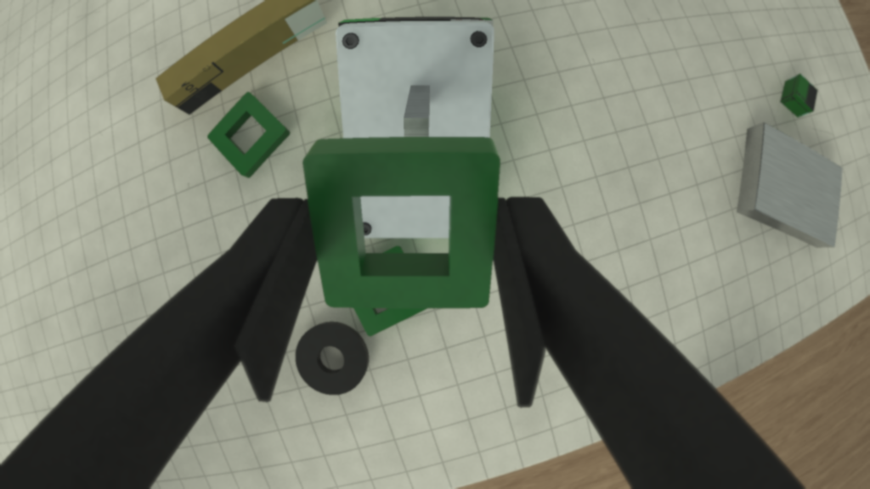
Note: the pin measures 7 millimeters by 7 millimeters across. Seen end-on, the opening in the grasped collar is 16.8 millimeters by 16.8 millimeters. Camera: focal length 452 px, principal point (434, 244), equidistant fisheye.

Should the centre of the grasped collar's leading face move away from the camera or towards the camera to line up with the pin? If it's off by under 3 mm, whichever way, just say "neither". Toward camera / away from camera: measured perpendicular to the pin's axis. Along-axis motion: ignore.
neither
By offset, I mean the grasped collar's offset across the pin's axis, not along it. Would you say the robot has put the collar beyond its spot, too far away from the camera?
Yes
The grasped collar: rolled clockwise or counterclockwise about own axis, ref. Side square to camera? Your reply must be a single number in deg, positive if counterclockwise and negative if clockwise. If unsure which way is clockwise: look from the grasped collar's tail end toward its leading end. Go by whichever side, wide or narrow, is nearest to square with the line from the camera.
7
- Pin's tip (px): (416, 129)
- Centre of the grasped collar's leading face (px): (405, 216)
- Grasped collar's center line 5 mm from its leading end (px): (404, 229)
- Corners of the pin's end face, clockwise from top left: (403, 118), (428, 118), (428, 141), (404, 141)
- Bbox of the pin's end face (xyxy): [403, 118, 428, 141]
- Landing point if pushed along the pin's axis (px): (414, 137)
